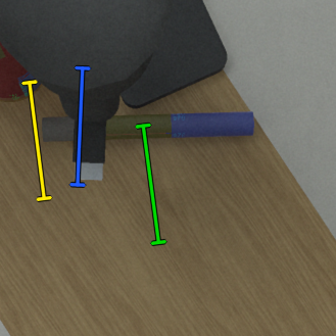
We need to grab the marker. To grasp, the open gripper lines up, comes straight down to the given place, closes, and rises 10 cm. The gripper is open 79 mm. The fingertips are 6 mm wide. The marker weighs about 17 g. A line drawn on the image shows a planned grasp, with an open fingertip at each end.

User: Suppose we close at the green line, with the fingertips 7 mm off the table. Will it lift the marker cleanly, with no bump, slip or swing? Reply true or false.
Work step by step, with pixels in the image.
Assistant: Open fingertips: (143, 125) and (158, 242)
Way in: a finger hits the marker at (138, 123).
Answer: false
